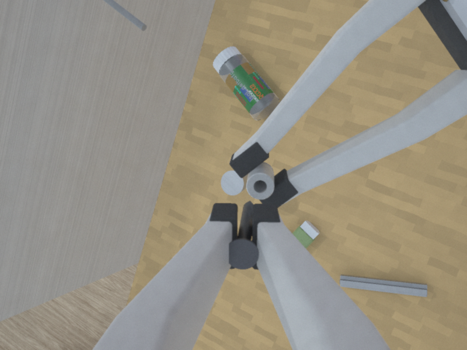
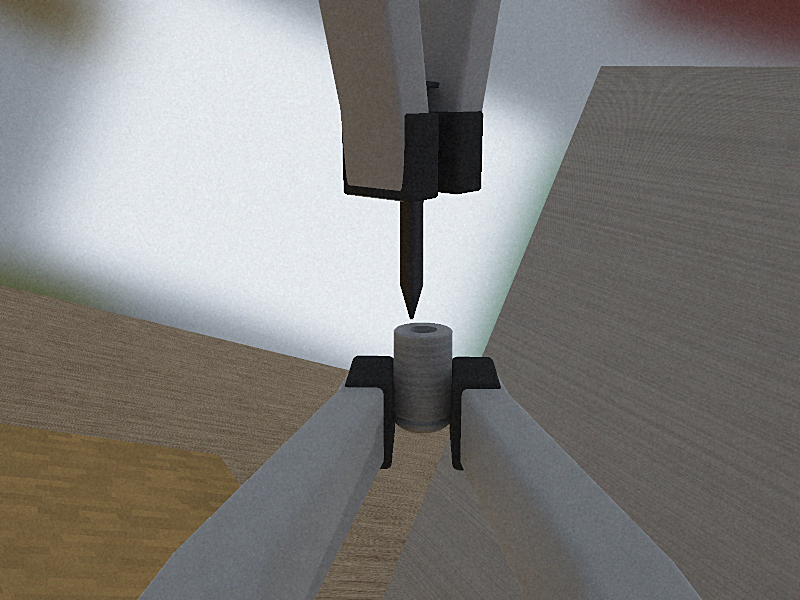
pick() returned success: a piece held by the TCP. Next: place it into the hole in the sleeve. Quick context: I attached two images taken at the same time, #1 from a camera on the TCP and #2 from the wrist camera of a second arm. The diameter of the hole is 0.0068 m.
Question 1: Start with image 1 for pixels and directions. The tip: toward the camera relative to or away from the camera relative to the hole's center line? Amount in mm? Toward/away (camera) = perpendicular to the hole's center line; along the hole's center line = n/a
8 mm away

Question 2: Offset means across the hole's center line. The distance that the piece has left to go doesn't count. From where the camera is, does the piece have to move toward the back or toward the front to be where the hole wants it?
front

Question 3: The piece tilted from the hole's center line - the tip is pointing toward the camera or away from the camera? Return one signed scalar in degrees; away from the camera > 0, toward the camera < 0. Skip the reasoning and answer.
0

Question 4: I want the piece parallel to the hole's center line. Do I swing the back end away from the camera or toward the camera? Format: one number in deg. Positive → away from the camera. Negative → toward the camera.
0

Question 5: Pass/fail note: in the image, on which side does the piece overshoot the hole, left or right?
Left

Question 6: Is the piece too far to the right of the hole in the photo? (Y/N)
N
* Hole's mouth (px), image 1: (260, 186)
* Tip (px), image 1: (249, 201)
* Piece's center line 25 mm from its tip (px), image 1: (246, 220)
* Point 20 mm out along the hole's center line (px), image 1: (259, 200)
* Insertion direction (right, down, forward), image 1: [0.09, -0.29, 0.95]
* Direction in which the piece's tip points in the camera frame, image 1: [0.09, -0.29, 0.95]
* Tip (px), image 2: (411, 319)
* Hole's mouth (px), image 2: (423, 329)
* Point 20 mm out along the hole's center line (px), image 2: (423, 246)
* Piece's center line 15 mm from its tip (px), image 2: (411, 260)
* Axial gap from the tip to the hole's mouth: 0 mm
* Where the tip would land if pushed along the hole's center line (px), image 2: (411, 320)
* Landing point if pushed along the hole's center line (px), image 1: (249, 201)

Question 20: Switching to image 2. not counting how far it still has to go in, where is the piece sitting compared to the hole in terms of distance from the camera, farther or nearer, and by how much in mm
farther, 9 mm

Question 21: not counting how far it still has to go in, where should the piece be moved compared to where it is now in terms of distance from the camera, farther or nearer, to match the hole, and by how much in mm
nearer, 9 mm
